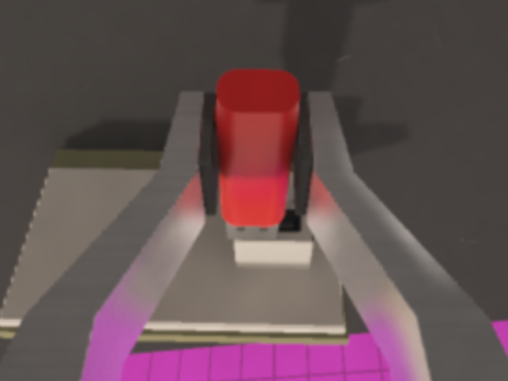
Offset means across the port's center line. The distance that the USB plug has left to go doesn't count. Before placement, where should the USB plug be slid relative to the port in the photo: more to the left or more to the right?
It should be slid more to the right.

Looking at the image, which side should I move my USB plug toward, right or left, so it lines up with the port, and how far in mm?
Right, 5.3 mm

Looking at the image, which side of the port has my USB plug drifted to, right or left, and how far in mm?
Left, 5.3 mm

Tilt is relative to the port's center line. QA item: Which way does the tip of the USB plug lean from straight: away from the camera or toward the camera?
The tip leans 3° away from the camera.

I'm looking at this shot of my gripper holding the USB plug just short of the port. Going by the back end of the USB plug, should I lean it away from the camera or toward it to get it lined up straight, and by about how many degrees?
Away from the camera, 3°

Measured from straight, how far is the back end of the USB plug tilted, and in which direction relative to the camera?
3°, toward the camera

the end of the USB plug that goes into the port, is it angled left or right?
left

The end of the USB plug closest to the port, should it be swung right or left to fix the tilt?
It should be swung right.

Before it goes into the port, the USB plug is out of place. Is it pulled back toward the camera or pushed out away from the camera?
Pulled back
